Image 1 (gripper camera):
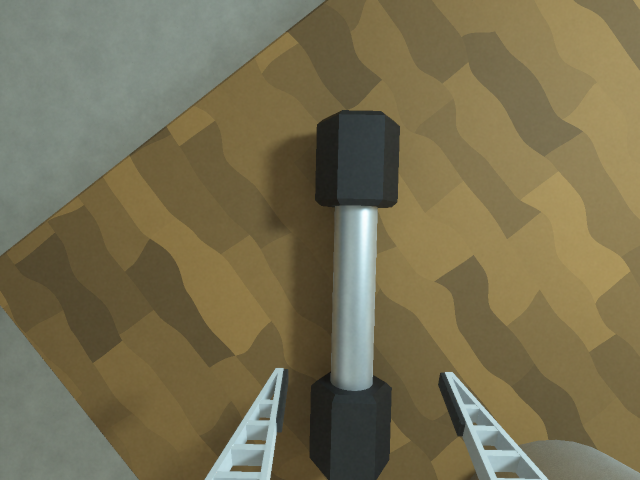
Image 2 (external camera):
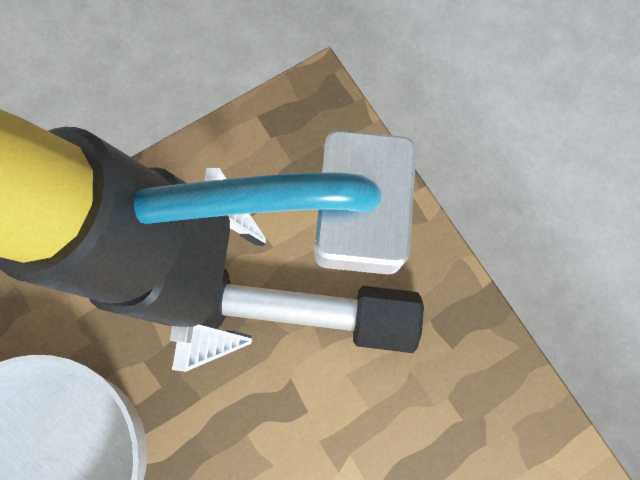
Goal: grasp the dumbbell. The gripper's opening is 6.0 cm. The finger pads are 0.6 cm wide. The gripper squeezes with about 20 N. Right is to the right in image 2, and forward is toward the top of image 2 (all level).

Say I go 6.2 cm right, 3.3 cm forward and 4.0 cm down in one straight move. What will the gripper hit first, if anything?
Nothing
